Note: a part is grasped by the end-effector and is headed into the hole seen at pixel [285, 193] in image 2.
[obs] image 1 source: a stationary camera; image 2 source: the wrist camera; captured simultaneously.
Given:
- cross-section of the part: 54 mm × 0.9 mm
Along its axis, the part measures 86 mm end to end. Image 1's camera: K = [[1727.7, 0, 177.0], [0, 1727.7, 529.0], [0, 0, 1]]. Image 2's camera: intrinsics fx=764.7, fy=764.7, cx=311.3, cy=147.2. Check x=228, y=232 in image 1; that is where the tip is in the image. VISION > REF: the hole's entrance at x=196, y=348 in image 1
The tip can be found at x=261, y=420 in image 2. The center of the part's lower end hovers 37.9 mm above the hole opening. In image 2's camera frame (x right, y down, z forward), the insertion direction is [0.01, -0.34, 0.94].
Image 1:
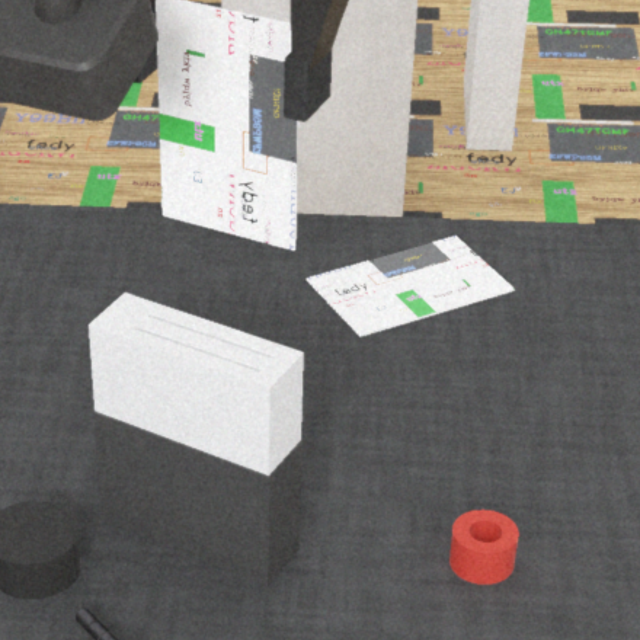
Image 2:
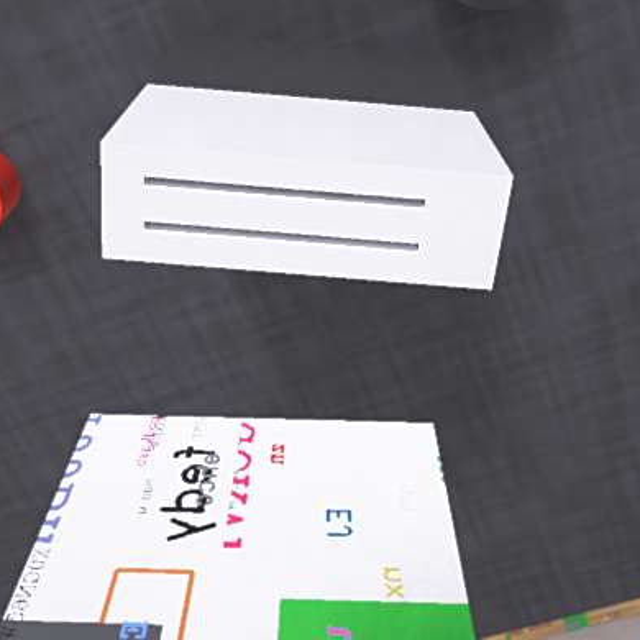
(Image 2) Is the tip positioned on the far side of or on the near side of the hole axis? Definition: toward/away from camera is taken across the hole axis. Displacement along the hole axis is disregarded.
Far side
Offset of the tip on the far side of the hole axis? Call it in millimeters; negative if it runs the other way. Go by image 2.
22.8
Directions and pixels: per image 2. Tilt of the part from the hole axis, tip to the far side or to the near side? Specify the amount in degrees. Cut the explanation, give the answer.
0°
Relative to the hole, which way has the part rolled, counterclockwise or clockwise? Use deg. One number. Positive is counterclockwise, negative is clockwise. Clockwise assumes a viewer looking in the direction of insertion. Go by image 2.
4
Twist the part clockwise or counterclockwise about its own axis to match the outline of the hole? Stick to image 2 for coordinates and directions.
Clockwise
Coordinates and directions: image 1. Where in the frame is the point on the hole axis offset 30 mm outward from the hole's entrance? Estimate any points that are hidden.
x=195, y=280
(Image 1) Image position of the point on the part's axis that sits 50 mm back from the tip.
x=227, y=108
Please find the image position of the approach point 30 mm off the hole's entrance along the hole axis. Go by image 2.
x=276, y=269
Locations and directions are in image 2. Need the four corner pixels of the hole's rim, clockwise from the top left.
x=147, y=177, x=422, y=200, x=421, y=208, x=147, y=185
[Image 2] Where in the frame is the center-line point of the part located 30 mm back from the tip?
x=242, y=588
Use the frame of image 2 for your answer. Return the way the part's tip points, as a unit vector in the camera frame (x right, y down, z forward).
[0.02, -0.34, 0.94]
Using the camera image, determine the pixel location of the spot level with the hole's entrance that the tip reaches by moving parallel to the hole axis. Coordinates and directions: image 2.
x=275, y=295
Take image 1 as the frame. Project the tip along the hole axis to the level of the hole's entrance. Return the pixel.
x=228, y=318
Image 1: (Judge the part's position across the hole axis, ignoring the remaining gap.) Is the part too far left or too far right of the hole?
right
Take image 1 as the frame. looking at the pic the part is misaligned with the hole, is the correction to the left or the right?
to the left
